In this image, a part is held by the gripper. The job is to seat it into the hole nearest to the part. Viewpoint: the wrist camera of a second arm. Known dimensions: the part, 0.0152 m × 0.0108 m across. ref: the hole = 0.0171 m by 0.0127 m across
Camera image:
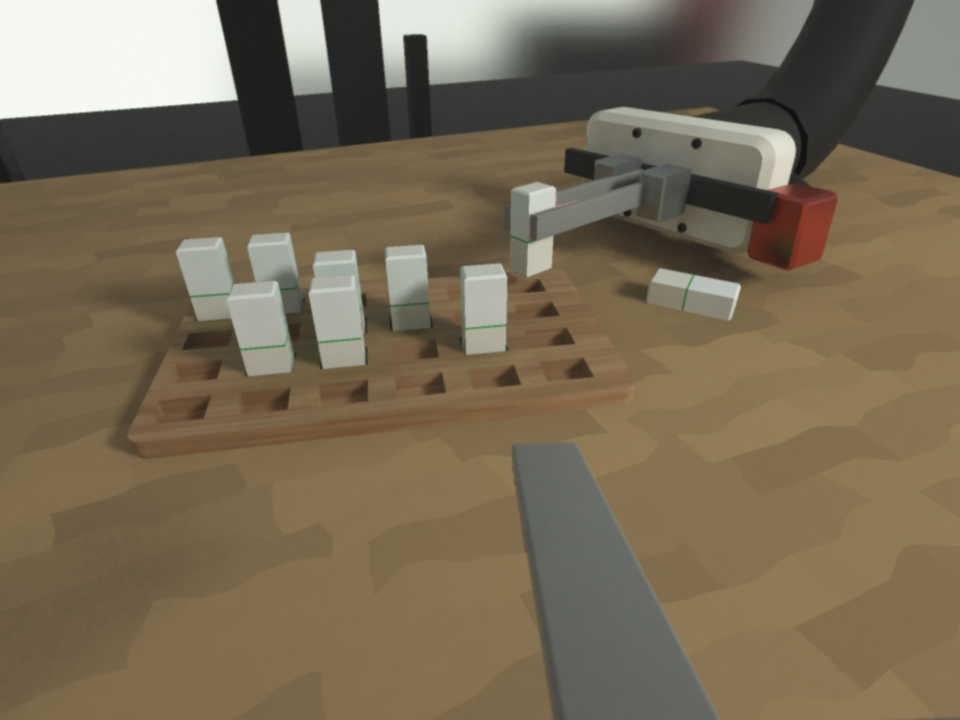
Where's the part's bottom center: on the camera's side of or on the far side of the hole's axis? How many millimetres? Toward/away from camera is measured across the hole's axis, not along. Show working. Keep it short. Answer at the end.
Bottom at [530, 270], hole at [524, 286]
Gap along the axis ≈ 8.4 mm
Pushed straight in, it lands at [529, 287]
Its miss has a component of 1.0 px towards the camera
Scale that way ≈ 1.02 px/mm
Offset = 1.0 / 1.02 = 1.0 mm
Answer: Camera's side, 1.0 mm

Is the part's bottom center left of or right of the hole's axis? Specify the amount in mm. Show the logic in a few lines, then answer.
Bottom at [530, 270], hole at [524, 286]
Gap along the axis ≈ 8.4 mm
Pushed straight in, it lands at [529, 287]
Its miss has a component of 5.5 px right
Scale that way ≈ 2.22 px/mm
Offset = 5.5 / 2.22 = 2.5 mm
Answer: Right, 2.5 mm

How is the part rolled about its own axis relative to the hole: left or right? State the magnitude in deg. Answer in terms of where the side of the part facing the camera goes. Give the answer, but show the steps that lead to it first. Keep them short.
Across its bottom, its midline runs from [523, 267] to [537, 273]
Matched to the hole, that would run from [528, 266] to [533, 274]
So it's rolled about 31° right
Answer: Right, 31 degrees

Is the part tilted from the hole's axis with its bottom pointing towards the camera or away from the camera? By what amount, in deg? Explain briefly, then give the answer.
Bottom at [530, 270]
30 mm back along its center line: [533, 203]
If it were straight, that would be at [533, 204]
The difference has a component of 1.0 px away from the camera
At about 0.83 px/mm, that's 1.0 / 0.83 = 1.2 mm
Its rear end leans asin(1.2 / 30) = 2° that way, so its bottom points towards the camera
Answer: Towards, 2 degrees
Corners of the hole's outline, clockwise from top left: [503, 281], [539, 278], [546, 291], [508, 294]
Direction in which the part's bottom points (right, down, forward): [0.01, 0.85, 0.53]
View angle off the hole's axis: 63 degrees
